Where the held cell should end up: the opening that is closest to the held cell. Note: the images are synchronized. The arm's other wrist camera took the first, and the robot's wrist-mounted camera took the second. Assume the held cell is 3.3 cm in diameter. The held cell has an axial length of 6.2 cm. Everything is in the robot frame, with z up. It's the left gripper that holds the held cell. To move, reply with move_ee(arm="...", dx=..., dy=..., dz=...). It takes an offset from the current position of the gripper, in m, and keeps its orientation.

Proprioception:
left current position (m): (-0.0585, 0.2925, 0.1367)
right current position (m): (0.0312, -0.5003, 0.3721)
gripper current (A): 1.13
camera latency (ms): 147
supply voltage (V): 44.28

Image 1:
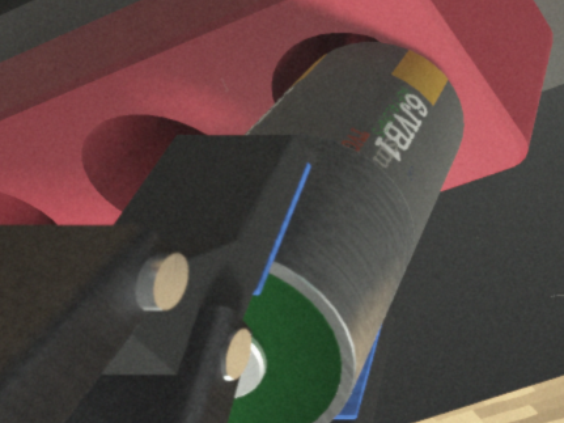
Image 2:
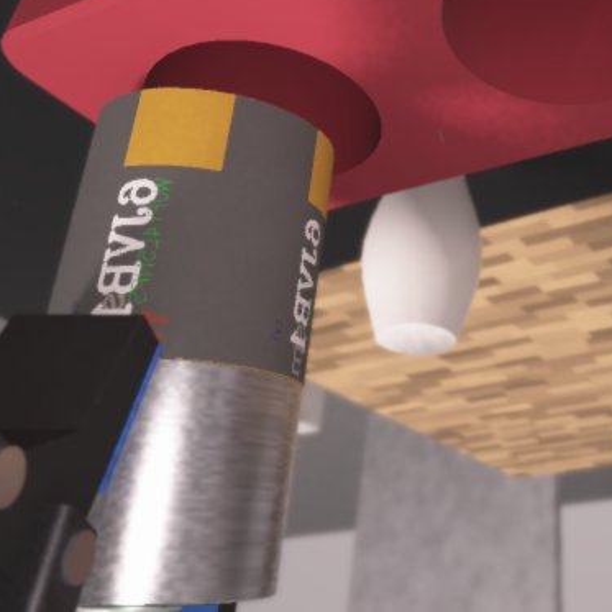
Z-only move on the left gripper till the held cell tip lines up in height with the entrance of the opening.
move_ee(arm="left", dx=0.0000, dy=0.0000, dz=-0.0041)
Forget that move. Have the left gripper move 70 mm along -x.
move_ee(arm="left", dx=-0.0700, dy=0.0000, dz=0.0000)
